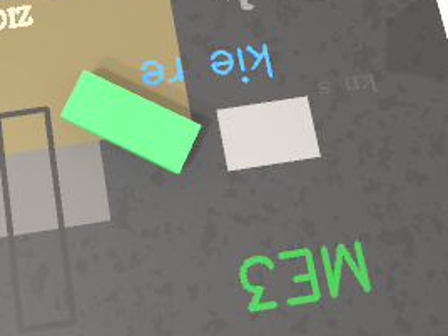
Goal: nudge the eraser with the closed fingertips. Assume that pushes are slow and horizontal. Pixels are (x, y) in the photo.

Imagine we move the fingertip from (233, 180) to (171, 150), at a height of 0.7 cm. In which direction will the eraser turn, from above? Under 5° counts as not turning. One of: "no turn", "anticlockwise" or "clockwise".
no turn
